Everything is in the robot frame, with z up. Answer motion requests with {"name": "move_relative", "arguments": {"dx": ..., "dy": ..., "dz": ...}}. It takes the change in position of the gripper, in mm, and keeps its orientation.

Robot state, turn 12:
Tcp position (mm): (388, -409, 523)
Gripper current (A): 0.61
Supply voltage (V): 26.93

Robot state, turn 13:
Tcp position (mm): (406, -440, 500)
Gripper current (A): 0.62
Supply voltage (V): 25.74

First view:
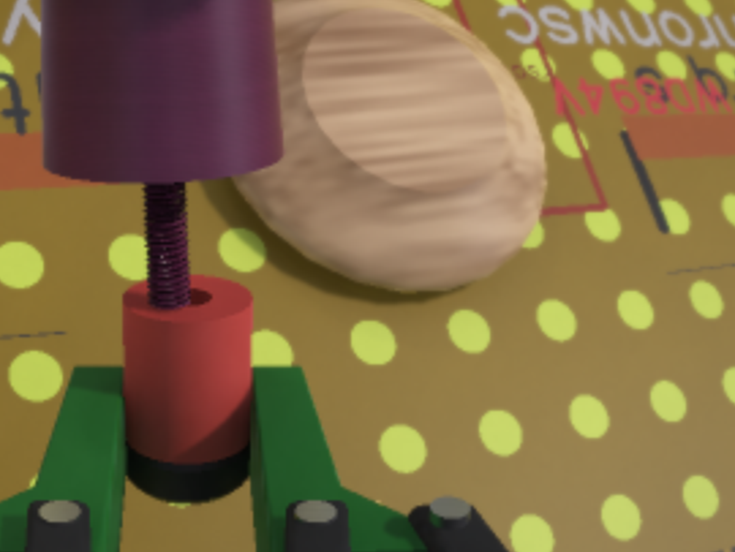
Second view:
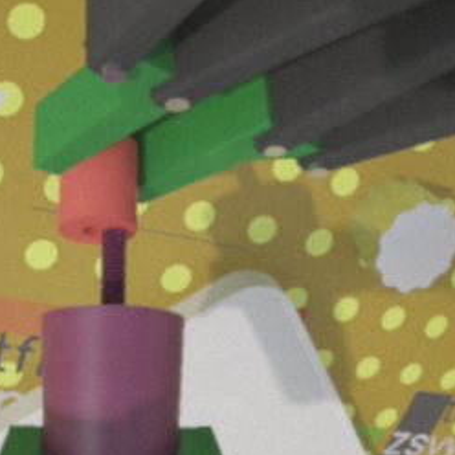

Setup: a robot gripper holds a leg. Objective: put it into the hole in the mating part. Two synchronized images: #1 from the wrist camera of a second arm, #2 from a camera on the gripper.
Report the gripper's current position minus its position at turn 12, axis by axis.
(18, -31, -23)
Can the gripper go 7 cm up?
{"name": "move_relative", "arguments": {"dx": 0, "dy": 0, "dz": 70}}
